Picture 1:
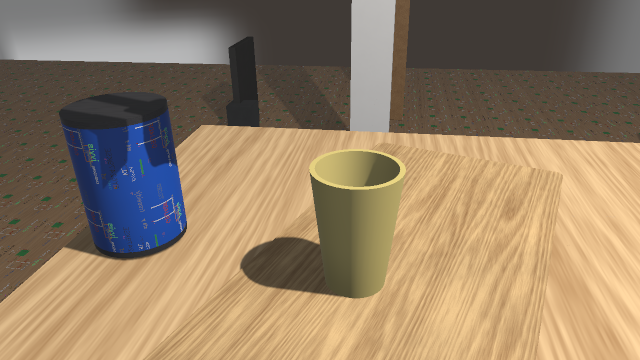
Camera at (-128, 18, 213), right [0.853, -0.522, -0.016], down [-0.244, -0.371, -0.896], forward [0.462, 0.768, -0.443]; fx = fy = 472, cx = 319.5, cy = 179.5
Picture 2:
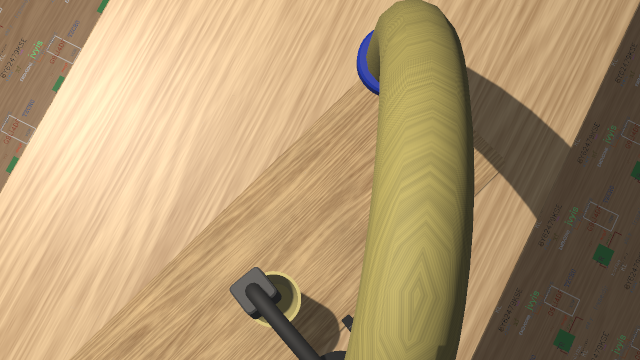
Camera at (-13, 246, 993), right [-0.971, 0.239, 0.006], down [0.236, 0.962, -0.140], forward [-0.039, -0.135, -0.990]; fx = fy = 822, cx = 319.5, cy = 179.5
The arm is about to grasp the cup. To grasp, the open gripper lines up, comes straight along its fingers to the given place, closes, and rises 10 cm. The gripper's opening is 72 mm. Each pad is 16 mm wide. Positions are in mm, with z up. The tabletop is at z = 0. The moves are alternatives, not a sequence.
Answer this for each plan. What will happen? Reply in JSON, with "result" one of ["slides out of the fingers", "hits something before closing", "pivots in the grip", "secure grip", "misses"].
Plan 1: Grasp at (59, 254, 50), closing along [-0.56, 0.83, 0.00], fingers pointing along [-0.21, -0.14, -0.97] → {"result": "slides out of the fingers"}
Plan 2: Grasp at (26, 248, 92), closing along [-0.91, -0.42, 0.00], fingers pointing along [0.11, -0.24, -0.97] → {"result": "misses"}
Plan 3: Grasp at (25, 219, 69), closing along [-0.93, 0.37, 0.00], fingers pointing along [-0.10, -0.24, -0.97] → {"result": "secure grip"}
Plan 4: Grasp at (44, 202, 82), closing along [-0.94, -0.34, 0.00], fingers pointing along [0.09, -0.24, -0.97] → {"result": "slides out of the fingers"}
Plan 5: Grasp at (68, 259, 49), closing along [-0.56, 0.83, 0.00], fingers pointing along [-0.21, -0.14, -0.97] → {"result": "misses"}
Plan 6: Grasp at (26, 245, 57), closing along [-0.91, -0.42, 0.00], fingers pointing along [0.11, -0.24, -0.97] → {"result": "secure grip"}
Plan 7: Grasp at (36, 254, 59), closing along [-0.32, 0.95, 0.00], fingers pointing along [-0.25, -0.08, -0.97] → {"result": "hits something before closing"}
